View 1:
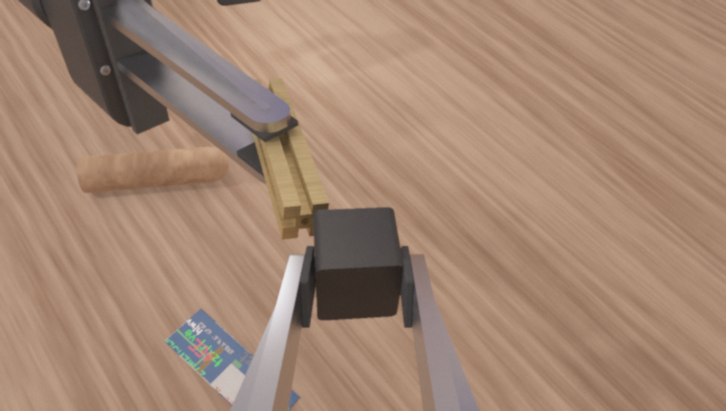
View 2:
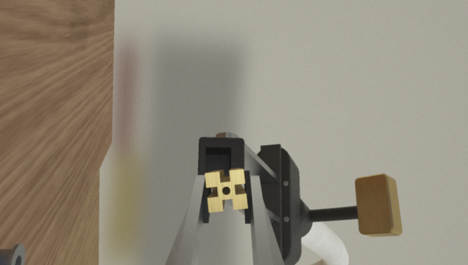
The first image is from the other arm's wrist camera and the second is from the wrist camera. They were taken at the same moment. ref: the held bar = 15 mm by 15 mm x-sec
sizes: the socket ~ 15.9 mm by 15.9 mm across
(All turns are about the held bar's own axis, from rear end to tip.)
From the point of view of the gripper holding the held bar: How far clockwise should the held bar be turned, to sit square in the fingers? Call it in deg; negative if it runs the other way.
+6.9
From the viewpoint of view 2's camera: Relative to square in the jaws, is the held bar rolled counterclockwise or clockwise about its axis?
counterclockwise
